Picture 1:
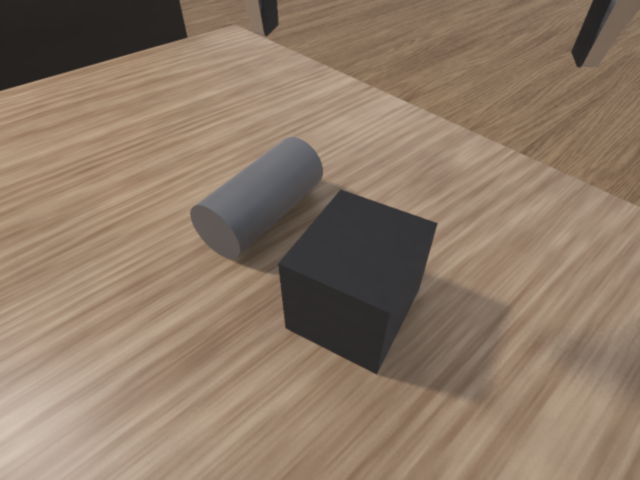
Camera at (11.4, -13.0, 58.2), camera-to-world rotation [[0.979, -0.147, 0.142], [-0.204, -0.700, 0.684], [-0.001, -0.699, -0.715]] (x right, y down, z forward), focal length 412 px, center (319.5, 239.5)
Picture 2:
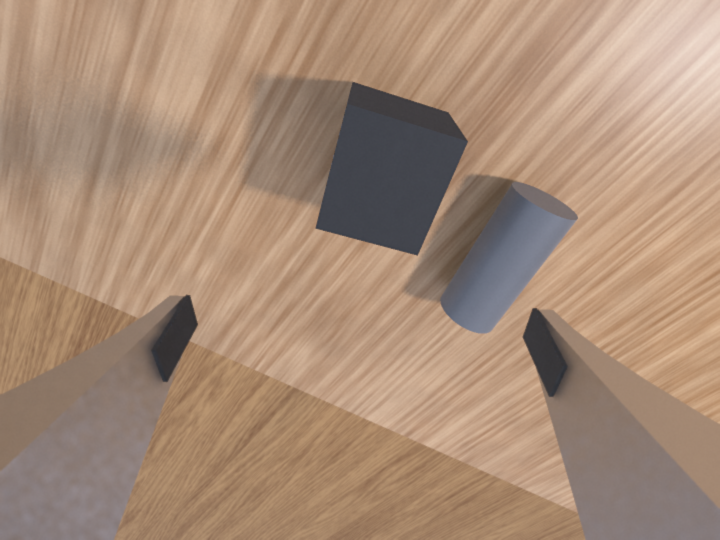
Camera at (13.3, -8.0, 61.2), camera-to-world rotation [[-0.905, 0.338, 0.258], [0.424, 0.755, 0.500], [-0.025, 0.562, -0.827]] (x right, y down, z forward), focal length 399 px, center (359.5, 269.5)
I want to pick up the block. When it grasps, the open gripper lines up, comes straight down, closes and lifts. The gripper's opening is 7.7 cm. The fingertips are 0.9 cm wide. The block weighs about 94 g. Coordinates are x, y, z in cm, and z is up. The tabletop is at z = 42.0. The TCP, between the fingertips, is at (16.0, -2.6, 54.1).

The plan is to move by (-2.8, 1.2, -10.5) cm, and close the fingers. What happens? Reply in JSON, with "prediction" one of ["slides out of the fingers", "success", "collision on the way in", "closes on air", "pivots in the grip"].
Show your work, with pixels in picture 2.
Open fingertips: (348, 157) and (521, 163)
Their height above the table: 1.6 cm
Way in: a finger hits the block at (343, 170).
Answer: {"prediction": "collision on the way in"}

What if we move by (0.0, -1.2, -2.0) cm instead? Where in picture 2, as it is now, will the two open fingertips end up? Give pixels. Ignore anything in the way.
(196, 227) and (494, 238)

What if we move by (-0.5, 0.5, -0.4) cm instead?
(229, 308) and (546, 320)

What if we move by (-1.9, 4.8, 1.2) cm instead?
(356, 450) and (660, 462)

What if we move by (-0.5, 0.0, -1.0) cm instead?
(224, 277) and (532, 288)
